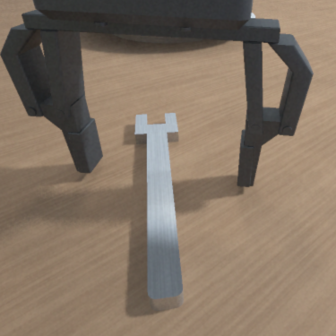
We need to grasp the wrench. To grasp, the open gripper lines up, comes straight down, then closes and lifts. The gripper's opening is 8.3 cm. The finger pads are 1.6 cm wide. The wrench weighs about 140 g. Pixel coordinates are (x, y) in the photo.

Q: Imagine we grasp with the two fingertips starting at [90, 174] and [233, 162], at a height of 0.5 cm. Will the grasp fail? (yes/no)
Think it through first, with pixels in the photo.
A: Way in: clear.
The fingers overlap it by 0.3 cm from their tips.
Width at the pads: 1.3 cm
Once gripped, the pads press on it head-on.
Weight: about 140 g
Center of mass: [159, 172], 0.3 cm horizontally from the middle of where it's gripped
The pads can hold that.
Answer: no
